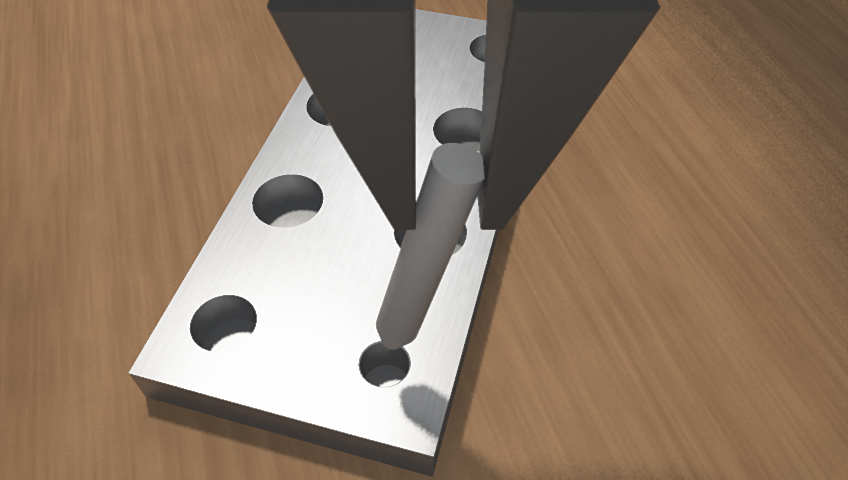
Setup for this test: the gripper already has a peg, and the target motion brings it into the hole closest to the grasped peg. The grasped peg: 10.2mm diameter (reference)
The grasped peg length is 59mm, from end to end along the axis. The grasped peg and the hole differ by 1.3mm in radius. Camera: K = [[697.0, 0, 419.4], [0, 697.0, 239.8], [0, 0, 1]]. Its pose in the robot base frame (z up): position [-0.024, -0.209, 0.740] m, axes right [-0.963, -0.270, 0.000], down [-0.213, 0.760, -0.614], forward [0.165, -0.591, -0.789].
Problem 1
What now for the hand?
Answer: Tilt the peg's back end 14 degrees to the left, pivoting on its leading end. Move the peg 2.2 mm to the left and 2.6 mm further from the camera. Then guide it straight in.
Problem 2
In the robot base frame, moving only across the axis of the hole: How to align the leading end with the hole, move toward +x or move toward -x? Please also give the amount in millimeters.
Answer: +x, 3.0 mm
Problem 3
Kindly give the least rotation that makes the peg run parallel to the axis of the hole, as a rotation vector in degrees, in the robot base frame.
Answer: [-6, 12, 0]
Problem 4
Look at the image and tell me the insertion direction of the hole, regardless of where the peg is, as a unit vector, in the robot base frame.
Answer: [0.00, 0.00, -1.00]
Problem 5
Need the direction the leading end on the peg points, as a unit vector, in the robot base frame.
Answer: [0.21, 0.10, -0.97]
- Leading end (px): [391, 340]
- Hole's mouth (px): [384, 363]
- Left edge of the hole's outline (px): [359, 365]
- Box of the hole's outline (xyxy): [359, 341, 409, 385]
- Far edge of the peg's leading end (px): [391, 331]
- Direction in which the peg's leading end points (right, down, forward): [-0.23, 0.63, 0.74]
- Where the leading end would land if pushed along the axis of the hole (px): [393, 371]
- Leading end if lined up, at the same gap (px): [381, 331]
